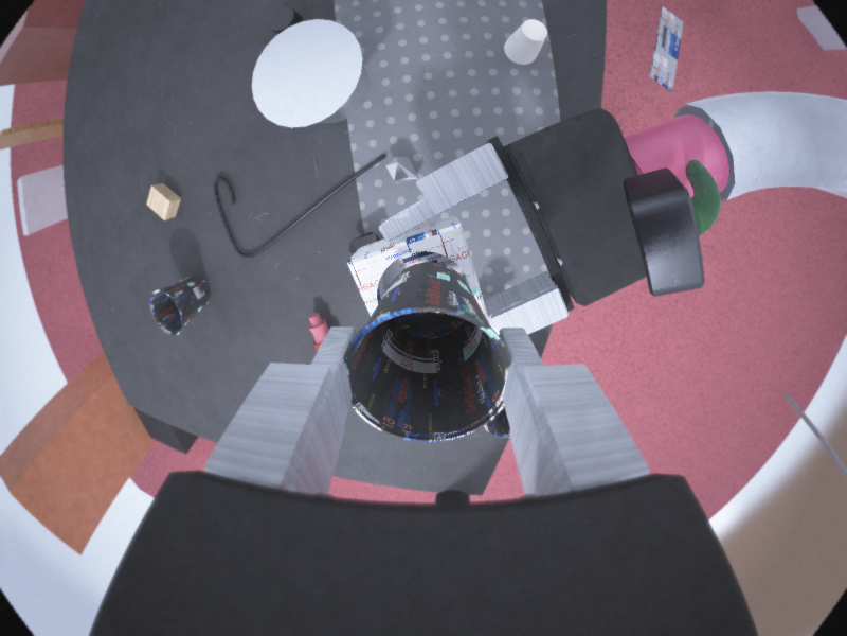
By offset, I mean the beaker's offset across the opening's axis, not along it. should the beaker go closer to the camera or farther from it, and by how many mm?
closer to the camera, 1.0 mm
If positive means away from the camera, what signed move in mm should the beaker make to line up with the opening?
-1.0 mm
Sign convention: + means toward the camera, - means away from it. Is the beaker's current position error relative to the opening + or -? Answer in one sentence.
The error is -.
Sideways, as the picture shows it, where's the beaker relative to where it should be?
Too far right
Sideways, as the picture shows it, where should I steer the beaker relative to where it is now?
Further left
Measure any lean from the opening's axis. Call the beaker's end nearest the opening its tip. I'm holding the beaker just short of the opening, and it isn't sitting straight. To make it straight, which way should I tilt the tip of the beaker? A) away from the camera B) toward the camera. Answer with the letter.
A
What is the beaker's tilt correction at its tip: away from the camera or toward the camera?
The tip needs 2° away from the camera.
